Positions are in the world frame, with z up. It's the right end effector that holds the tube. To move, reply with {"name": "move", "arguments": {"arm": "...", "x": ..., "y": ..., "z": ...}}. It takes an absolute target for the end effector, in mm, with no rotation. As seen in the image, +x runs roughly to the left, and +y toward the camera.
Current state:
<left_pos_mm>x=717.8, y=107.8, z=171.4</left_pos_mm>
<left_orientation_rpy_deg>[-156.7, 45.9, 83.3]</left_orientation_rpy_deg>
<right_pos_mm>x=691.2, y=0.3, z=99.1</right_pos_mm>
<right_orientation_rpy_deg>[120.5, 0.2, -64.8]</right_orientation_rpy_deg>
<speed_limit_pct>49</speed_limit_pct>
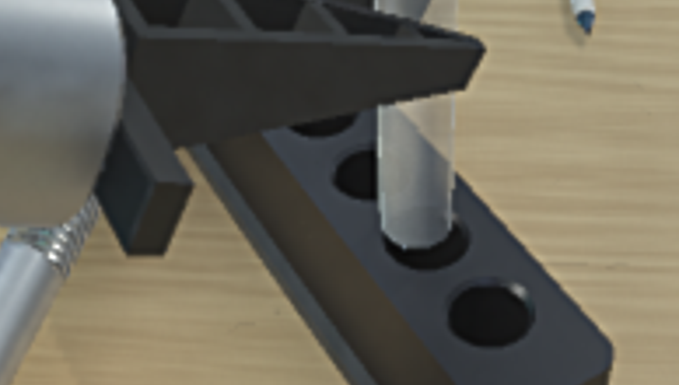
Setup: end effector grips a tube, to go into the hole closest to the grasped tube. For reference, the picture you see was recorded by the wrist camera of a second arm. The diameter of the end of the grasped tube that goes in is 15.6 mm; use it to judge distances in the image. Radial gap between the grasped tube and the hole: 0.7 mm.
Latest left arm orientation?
[-156.7, 45.9, 83.3]
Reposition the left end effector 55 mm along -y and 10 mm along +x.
{"name": "move", "arguments": {"arm": "left", "x": 727.8, "y": 52.8, "z": 171.4}}
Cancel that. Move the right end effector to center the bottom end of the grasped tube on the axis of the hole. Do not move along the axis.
{"name": "move", "arguments": {"arm": "right", "x": 689.3, "y": 4.3, "z": 99.1}}
